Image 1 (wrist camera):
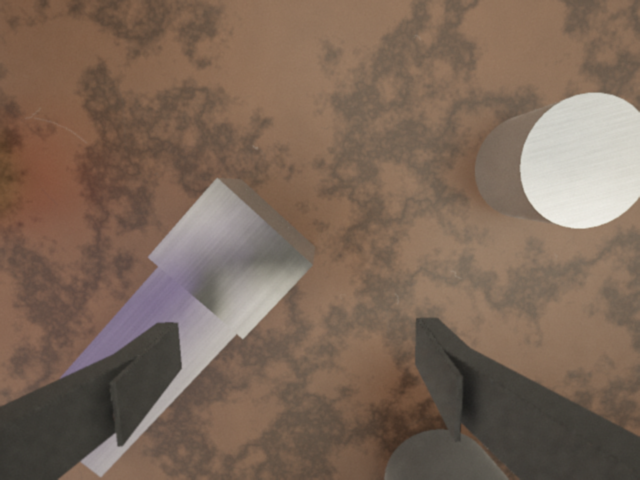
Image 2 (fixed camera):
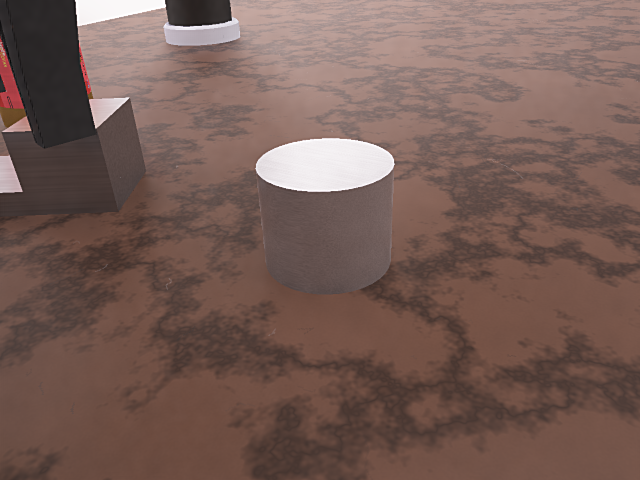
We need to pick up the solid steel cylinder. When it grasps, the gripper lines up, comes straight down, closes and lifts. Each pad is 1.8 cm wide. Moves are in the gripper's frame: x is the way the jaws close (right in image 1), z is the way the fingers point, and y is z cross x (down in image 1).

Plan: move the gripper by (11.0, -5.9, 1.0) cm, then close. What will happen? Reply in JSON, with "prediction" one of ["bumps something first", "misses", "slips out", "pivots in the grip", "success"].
{"prediction": "misses"}

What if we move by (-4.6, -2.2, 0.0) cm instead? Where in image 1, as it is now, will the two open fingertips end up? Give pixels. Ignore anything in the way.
(46, 288) and (285, 284)

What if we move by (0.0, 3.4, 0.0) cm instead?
(188, 431) and (413, 428)

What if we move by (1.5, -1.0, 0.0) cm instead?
(221, 319) and (458, 314)

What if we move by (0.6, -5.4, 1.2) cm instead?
(198, 192) and (427, 187)
